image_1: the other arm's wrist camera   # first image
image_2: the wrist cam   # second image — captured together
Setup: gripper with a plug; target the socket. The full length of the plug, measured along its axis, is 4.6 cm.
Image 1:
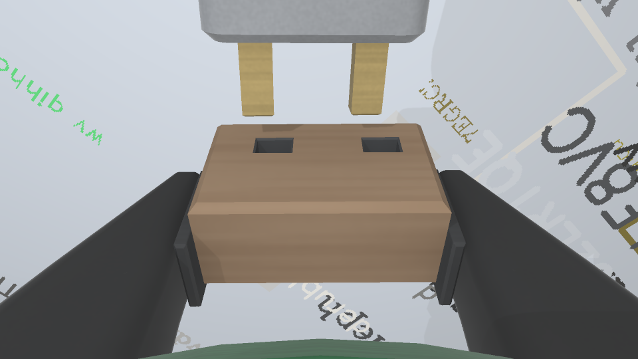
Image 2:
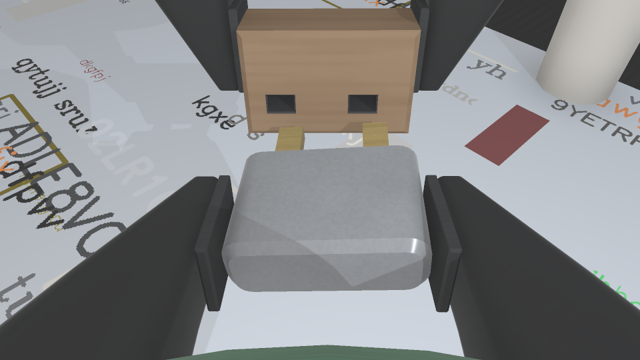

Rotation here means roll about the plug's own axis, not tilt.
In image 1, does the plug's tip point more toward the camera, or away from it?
away

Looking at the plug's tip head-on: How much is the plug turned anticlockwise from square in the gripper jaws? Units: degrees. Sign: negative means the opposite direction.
-5
